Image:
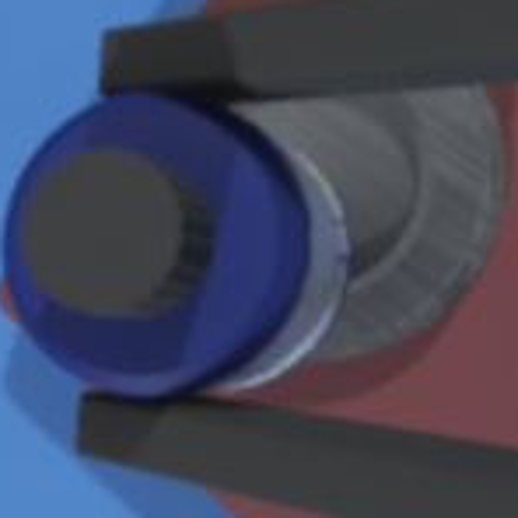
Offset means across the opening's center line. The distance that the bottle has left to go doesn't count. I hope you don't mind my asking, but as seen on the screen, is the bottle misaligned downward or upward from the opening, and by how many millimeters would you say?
Downward, 12.5 mm

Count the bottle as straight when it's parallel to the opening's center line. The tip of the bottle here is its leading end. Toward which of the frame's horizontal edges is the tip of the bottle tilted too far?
Toward the bottom edge

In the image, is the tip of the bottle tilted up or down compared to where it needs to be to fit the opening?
down
